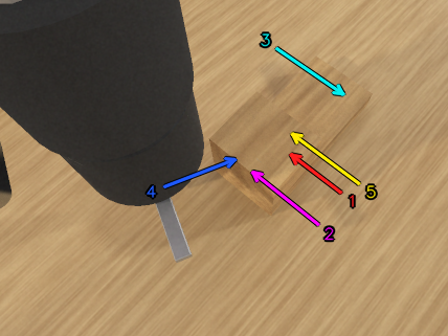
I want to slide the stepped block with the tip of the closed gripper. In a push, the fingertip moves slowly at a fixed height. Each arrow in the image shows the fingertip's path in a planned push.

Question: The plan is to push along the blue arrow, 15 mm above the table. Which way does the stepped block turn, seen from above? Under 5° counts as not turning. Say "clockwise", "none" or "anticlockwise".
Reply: none
